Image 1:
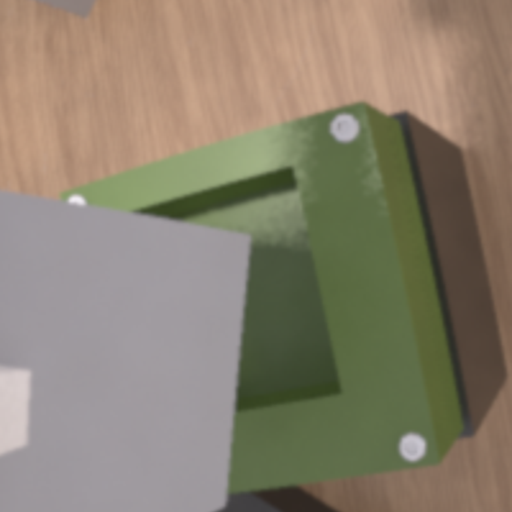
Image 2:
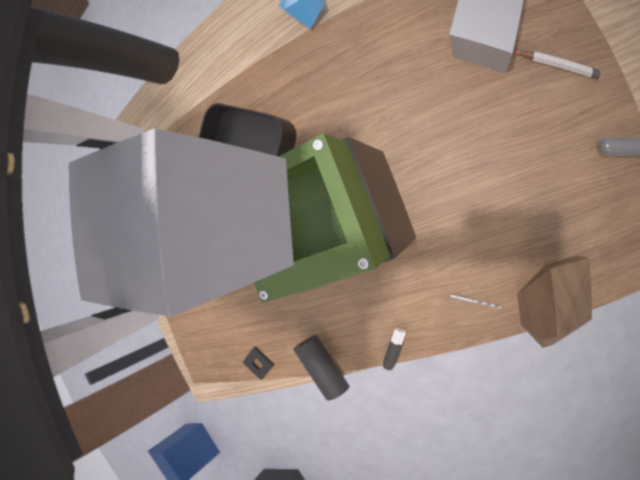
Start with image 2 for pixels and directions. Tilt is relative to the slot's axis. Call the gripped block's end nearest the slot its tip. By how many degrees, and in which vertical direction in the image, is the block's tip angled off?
2° down
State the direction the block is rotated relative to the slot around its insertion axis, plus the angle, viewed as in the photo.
clockwise, 17°
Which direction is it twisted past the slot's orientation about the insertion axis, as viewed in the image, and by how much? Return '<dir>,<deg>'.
clockwise,17
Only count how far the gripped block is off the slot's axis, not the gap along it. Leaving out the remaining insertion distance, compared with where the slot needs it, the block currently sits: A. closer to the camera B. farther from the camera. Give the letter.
B
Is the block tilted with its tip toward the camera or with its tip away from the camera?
It's tilted 5° with its tip away from the camera.
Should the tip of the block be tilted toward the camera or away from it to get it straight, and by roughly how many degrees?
Toward the camera, 5°
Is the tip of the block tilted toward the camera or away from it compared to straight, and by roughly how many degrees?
Away from the camera, 5°
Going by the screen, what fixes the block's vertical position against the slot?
Bring it lower
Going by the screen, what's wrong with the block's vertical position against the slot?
It's high
